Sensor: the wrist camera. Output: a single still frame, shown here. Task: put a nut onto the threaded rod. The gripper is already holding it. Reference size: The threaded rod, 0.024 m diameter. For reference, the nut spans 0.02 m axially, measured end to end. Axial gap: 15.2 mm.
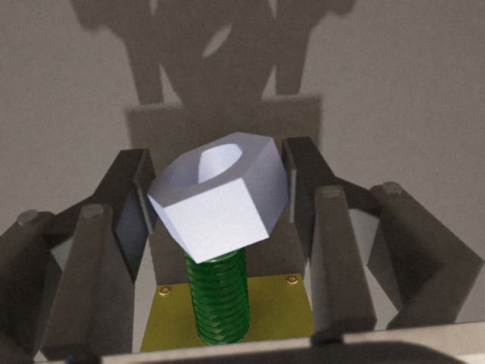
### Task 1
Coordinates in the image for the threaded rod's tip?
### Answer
(213,239)
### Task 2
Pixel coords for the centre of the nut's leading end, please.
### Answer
(231,214)
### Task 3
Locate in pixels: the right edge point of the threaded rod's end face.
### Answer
(241,235)
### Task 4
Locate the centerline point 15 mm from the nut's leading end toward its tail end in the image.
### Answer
(213,178)
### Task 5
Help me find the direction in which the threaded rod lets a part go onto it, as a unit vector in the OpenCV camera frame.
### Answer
[0.06, 0.90, 0.43]
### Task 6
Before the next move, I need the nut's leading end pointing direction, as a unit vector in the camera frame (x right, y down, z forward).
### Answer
[0.37, 0.83, 0.42]
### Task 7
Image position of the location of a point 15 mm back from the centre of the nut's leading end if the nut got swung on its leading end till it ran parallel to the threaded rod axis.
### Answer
(228,174)
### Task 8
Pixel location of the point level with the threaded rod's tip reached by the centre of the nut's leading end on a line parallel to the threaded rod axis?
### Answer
(234,250)
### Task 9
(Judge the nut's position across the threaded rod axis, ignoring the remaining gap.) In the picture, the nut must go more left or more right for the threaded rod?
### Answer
More left
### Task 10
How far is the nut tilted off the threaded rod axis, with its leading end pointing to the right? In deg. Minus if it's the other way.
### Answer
+19
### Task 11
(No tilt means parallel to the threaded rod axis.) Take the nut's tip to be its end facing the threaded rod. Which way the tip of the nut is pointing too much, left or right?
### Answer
It points too much to the right.
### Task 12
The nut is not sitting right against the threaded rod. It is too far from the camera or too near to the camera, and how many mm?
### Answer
Too near to the camera, by 9 mm.
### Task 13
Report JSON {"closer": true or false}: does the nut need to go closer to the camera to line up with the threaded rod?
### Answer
{"closer": false}
